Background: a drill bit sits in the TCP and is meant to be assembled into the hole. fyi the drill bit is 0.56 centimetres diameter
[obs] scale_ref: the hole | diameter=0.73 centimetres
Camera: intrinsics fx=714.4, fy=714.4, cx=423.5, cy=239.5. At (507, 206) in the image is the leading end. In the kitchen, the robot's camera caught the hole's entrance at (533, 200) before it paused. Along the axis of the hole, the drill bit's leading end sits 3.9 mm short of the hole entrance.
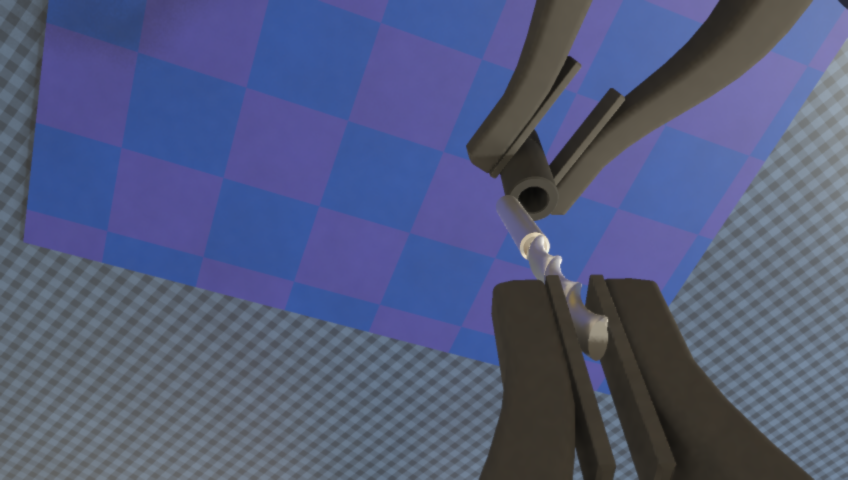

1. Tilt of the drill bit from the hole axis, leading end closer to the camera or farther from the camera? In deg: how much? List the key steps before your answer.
If it were straight, the drill bit would be seen about 32° from end-on
It's seen about 15° from end-on
Its back end leans 32 - 15 = 17° closer to the camera, so its leading end points farther from the camera
=> 17° farther
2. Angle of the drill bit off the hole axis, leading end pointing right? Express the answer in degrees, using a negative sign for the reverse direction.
-6
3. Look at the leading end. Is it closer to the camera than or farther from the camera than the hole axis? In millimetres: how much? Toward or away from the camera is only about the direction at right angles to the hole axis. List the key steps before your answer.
Leading end at (507, 206), hole at (533, 200)
Gap along the axis ≈ 3.9 mm
Pushed straight in, it lands at (505, 197)
Its miss has a component of 9.4 px closer to the camera
Scale that way ≈ 3.52 px/mm
Offset = 9.4 / 3.52 = 2.7 mm
=> 2.7 mm closer
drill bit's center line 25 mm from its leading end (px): (525, 232)
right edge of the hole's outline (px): (547, 196)
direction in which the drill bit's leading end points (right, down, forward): [-0.03, -0.26, 0.96]
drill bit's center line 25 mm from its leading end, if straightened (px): (521, 268)
